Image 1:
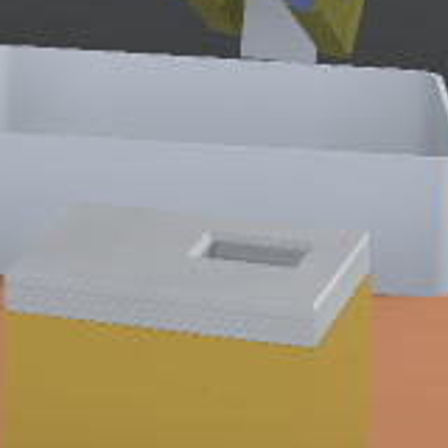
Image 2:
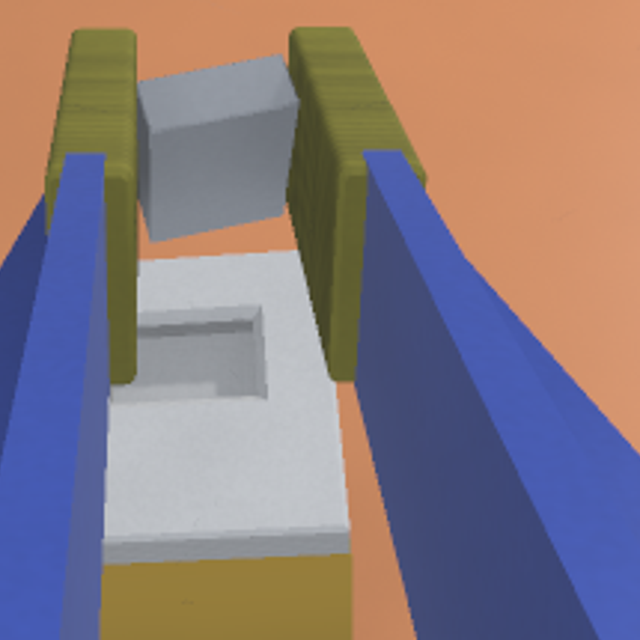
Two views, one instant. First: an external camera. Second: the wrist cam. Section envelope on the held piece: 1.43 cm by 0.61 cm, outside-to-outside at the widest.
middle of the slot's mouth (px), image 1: (251, 248)
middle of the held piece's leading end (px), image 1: (278, 55)
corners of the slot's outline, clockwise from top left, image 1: (213, 233), (307, 244), (290, 264), (195, 253)
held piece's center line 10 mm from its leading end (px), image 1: (283, 6)
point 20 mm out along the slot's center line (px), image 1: (251, 154)
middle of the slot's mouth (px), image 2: (181, 356)
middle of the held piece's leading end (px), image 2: (209, 206)
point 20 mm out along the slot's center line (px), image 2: (165, 280)
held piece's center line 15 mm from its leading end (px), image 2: (215, 124)
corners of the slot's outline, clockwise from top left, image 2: (109, 323), (252, 314), (256, 390), (108, 399)
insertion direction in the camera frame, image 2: [0.12, 0.58, 0.80]
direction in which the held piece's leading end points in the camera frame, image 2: [0.01, 0.55, 0.83]
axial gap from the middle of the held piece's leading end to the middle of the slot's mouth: 42.6 mm
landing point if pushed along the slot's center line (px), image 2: (235, 385)
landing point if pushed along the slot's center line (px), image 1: (278, 261)
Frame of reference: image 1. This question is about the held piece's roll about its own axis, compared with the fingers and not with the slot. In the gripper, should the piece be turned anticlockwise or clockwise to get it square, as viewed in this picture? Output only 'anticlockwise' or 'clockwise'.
clockwise
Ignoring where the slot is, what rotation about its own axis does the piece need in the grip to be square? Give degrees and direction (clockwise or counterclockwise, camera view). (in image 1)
13° clockwise
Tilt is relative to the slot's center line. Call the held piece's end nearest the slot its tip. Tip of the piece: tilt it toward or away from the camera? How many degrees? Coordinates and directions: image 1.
Toward, 4°
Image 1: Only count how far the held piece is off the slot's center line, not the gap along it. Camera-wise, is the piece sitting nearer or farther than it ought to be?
nearer
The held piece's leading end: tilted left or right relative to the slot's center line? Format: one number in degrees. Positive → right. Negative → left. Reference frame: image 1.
-5
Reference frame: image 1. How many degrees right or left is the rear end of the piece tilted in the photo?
5° right.
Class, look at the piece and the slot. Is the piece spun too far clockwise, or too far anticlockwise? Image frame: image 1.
anticlockwise
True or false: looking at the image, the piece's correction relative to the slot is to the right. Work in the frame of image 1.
False
